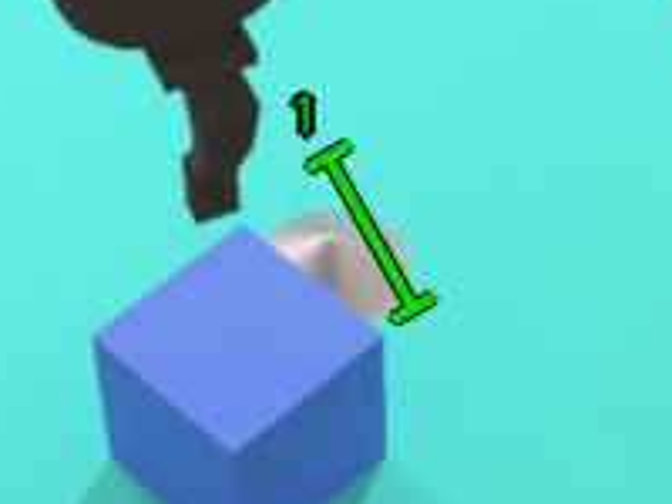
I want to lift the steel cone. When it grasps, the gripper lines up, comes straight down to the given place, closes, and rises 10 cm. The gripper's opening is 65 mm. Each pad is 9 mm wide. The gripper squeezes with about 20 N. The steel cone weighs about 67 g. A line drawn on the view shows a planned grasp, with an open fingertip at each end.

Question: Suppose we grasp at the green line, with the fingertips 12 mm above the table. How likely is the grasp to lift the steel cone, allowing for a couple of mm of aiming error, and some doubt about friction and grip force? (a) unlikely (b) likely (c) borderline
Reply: a
